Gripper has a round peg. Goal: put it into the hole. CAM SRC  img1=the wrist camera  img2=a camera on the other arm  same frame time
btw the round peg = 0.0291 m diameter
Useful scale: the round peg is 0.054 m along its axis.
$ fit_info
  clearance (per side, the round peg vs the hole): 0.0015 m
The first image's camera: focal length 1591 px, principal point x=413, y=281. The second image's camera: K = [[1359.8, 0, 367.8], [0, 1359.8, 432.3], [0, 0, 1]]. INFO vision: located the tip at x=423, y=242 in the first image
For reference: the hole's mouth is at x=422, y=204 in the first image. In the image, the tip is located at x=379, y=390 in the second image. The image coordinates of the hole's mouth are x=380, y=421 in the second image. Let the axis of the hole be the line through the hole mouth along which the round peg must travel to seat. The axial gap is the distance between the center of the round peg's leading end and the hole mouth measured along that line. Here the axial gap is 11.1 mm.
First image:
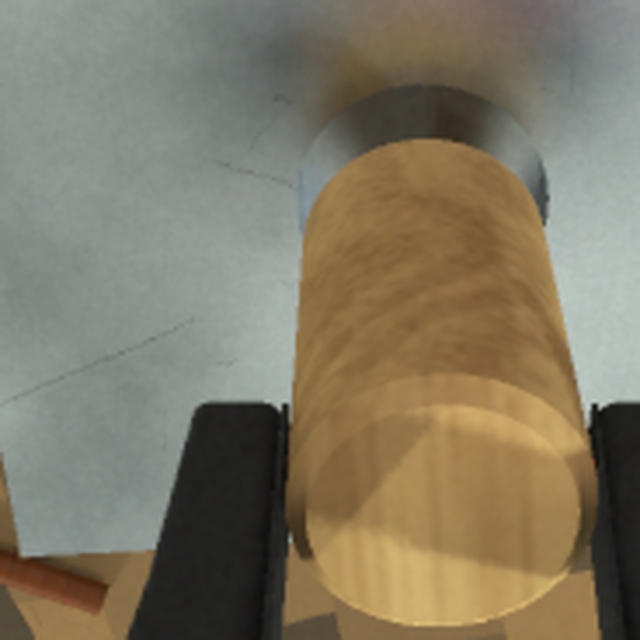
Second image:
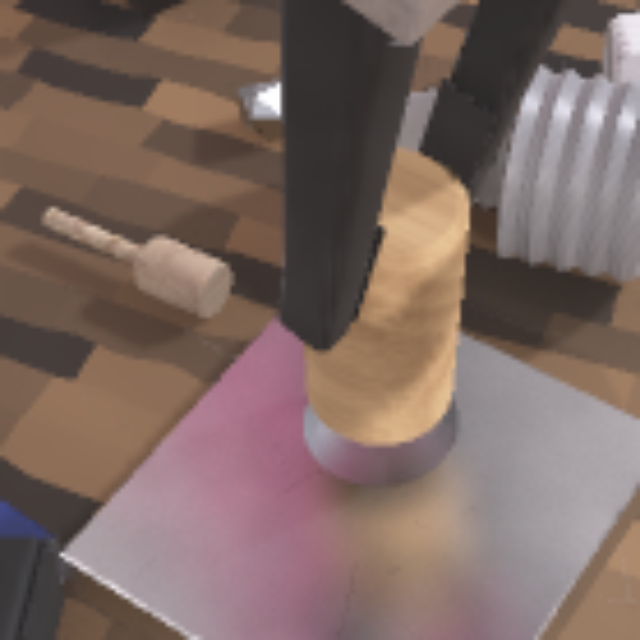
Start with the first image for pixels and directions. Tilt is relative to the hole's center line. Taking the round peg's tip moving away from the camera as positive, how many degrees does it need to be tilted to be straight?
3°

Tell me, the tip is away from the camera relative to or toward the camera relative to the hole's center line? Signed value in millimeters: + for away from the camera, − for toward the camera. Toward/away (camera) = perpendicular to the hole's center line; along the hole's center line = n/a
0.2
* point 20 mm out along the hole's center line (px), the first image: x=425, y=273
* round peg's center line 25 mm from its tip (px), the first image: x=431, y=351
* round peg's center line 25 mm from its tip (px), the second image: x=381, y=310
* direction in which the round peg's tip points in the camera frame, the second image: [-0.01, 0.56, 0.83]
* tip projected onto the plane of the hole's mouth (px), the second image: x=381, y=421
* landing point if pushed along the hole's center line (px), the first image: x=422, y=205

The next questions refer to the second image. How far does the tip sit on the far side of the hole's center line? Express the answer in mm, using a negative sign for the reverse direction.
-0.2
